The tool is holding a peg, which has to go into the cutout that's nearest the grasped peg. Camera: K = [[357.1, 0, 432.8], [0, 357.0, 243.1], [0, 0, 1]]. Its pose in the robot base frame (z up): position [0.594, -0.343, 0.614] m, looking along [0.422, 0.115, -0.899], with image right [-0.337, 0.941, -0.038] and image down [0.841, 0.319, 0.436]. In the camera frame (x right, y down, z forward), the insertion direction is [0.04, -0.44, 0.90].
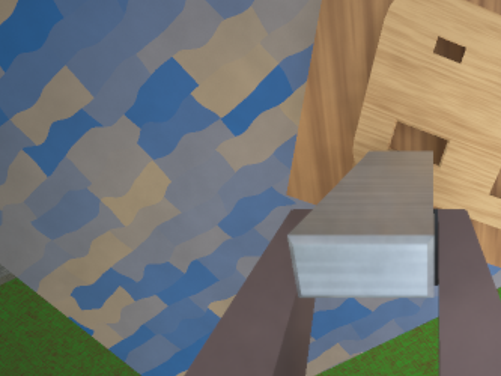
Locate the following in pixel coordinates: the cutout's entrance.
[418, 144]
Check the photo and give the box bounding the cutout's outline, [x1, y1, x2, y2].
[388, 121, 448, 166]
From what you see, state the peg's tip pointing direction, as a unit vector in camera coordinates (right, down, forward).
[0.00, -0.41, 0.91]
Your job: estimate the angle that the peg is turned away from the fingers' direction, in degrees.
35.4
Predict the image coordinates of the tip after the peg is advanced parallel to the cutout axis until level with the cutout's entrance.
[410, 149]
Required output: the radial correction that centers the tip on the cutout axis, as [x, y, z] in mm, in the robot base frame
[-3.8, 3.0, 0.0]
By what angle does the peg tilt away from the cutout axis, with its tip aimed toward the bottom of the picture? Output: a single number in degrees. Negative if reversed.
2.0
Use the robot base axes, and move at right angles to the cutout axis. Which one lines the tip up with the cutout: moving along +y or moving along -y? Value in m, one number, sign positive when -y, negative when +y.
-0.0030
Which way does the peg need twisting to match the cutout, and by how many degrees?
Clockwise, 19.8°
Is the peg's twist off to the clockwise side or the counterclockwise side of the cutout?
counterclockwise
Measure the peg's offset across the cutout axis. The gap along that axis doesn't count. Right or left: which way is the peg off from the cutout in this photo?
It's off to the left.
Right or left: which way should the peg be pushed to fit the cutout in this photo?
It should be pushed to the right.
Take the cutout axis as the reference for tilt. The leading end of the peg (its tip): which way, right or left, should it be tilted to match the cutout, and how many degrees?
Right, 2.2°
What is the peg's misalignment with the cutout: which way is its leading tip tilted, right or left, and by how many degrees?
Left, 2.2 degrees
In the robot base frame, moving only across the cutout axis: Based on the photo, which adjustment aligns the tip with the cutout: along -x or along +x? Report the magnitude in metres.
0.0038 m -x
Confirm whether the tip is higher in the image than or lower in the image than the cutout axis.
lower
